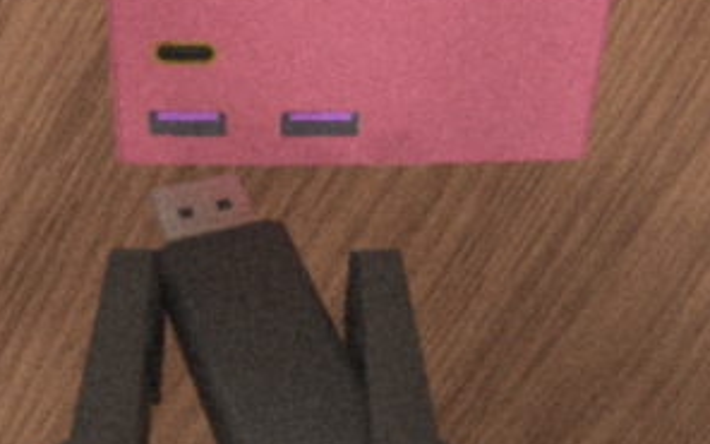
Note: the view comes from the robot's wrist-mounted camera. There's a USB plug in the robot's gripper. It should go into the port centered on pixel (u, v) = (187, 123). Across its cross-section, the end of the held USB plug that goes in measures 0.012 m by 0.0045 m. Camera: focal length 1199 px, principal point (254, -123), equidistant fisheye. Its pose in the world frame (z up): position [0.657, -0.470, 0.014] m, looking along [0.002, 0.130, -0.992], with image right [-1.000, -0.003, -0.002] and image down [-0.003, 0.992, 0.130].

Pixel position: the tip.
(193, 191)
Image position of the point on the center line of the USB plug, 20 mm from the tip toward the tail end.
(238, 297)
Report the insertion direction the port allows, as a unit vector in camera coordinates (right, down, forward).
[0.00, -0.43, 0.90]
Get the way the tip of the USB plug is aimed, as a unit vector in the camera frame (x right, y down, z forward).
[-0.32, -0.49, 0.81]
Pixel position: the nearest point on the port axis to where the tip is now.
(179, 224)
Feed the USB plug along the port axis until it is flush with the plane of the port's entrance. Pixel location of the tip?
(200, 92)
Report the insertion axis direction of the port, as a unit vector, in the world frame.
[0.00, -0.31, -0.95]
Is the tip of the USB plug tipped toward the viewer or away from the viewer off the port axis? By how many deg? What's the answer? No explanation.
4 degrees toward
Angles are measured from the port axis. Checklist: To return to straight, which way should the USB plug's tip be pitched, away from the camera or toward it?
The tip should be pitched 4° away from the camera.
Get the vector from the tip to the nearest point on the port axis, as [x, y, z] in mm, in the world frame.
[2.2, 5.9, -1.9]
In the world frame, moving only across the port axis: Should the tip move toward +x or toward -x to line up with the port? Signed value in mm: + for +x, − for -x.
2.2
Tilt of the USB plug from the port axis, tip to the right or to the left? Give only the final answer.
Left
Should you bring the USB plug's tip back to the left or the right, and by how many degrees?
The right, 19°
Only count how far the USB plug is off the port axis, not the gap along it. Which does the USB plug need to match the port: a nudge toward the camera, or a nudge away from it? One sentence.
It needs a nudge away from the camera.
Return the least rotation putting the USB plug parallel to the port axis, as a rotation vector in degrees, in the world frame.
[6, 18, -6]
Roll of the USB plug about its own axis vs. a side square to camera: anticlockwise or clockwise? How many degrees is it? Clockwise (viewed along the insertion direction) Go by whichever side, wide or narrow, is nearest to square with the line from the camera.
15 degrees clockwise
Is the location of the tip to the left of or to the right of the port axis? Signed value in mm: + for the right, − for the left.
1.6
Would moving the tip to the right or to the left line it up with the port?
Left
